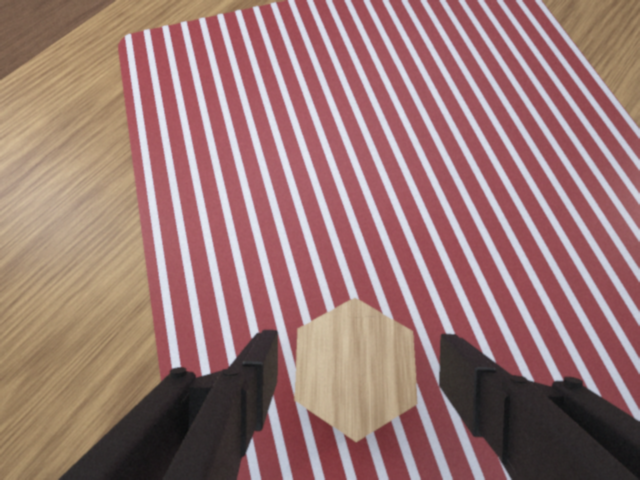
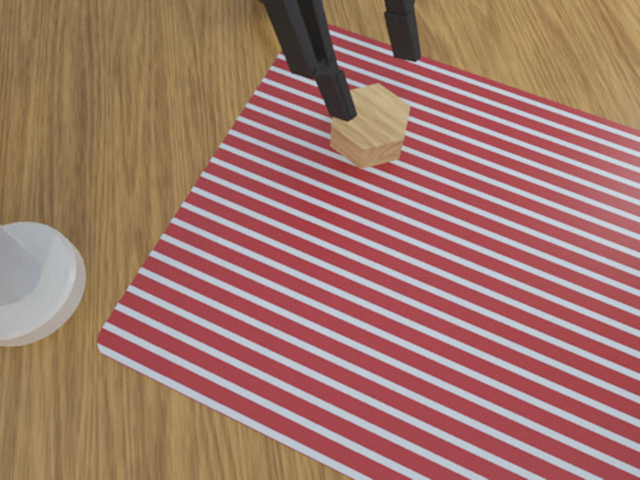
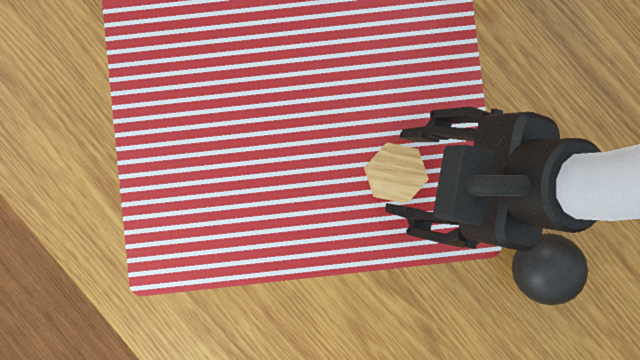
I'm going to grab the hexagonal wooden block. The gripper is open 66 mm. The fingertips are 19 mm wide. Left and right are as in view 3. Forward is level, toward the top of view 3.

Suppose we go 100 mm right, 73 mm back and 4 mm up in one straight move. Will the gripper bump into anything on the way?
No
